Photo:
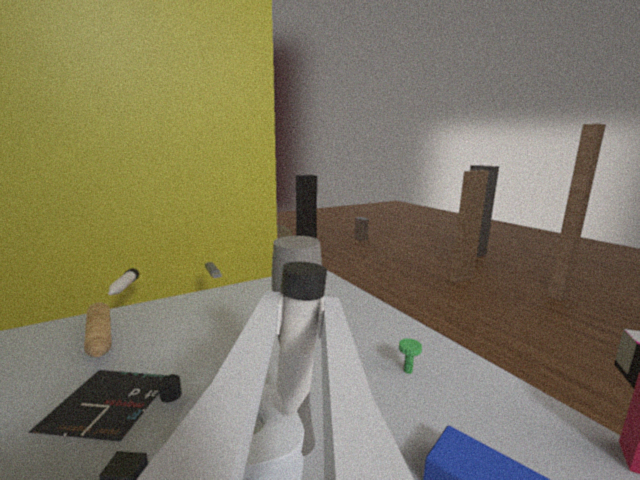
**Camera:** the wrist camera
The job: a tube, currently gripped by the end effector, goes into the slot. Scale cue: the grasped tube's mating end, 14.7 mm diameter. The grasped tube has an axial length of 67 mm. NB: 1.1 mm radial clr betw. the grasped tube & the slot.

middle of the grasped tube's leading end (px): [290, 412]
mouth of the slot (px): [243, 418]
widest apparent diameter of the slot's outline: 40 px
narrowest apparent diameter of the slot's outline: 28 px
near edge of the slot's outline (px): [241, 433]
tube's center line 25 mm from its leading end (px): [295, 362]
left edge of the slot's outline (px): [223, 418]
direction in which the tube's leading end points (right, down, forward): [-0.11, 0.97, 0.23]
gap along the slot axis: 4.3 mm
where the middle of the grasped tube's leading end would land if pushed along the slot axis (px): [289, 421]
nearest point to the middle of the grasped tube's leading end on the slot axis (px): [244, 410]
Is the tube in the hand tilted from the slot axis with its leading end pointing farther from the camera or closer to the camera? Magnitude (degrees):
0°
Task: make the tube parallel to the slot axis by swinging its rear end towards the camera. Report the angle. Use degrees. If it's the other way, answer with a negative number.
0
